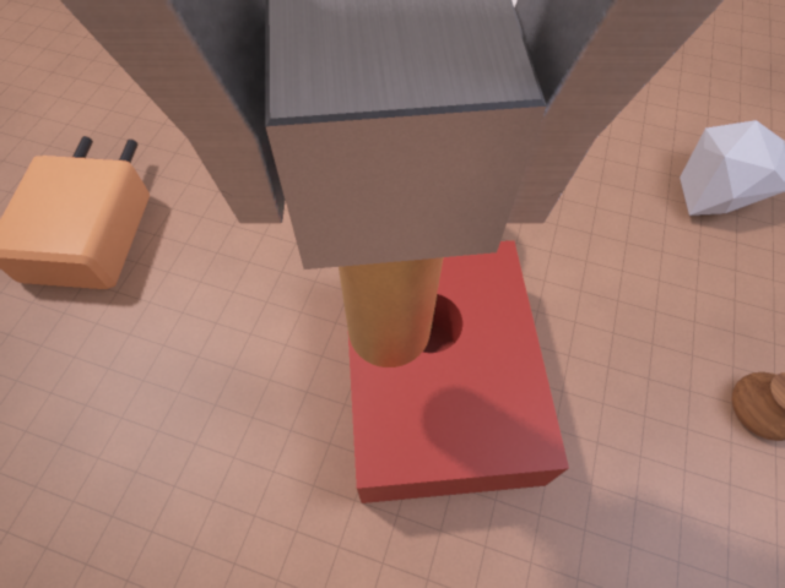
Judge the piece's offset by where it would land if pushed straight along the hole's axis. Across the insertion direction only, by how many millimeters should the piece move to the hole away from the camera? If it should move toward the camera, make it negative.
+19.3 mm
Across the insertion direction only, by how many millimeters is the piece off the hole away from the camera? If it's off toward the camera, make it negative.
-19.3 mm
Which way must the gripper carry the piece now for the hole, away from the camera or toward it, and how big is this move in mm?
Away from the camera, 19.3 mm.
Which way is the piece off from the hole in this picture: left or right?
left
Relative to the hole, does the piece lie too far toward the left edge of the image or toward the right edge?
It lies too far toward the left edge.
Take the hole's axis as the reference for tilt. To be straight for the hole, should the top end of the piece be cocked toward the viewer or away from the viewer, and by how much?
Away from the viewer, 2°
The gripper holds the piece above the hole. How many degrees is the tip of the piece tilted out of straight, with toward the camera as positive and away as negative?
-2°
